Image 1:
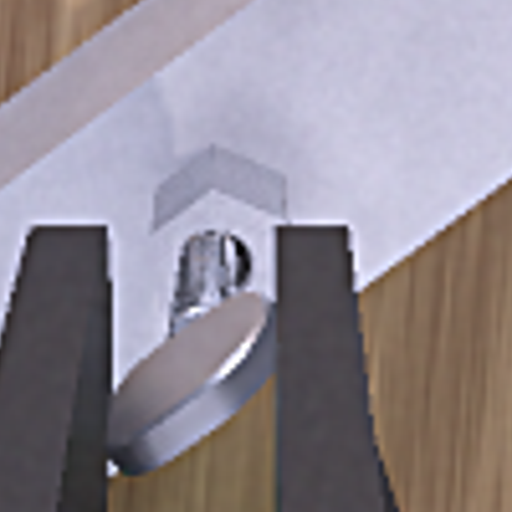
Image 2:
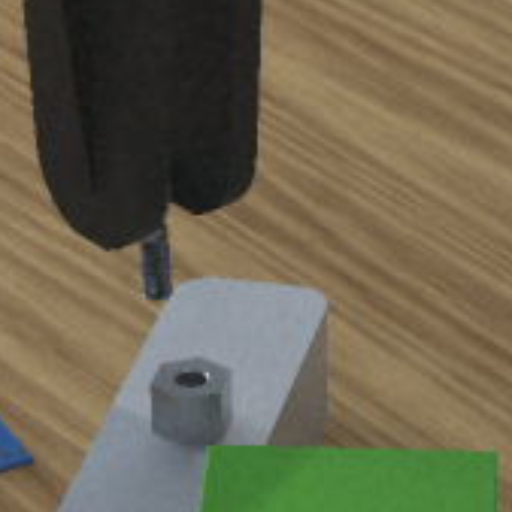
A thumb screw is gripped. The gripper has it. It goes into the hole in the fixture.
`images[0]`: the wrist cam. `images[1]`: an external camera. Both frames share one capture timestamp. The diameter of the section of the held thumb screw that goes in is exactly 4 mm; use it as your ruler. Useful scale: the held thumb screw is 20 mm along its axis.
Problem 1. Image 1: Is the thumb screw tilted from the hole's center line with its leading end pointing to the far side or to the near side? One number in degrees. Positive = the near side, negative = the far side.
1

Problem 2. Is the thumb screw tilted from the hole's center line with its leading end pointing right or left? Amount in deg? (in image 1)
3 degrees right

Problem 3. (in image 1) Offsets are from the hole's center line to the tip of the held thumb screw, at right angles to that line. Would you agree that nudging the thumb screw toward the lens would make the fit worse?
Yes

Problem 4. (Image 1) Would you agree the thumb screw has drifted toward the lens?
Yes

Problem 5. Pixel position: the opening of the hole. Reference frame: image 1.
(221, 265)

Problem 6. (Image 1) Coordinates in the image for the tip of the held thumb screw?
(209, 256)

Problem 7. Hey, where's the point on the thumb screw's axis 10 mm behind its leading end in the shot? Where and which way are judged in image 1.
(198, 336)

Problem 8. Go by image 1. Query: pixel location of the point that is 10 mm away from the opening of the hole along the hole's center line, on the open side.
(219, 338)

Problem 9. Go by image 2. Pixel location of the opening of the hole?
(191, 377)

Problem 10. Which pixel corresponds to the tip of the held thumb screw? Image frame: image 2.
(157, 294)

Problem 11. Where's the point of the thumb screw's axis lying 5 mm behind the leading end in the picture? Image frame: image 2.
(155, 262)

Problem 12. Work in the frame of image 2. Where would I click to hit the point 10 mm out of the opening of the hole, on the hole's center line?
(189, 312)

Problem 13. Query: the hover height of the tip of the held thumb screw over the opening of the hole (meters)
0.011

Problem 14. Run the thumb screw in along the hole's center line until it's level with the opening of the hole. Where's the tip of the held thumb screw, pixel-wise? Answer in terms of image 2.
(159, 362)

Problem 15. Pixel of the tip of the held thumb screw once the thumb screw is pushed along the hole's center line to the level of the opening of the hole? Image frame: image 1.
(212, 185)

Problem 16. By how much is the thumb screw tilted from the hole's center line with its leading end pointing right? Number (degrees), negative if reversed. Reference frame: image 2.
2
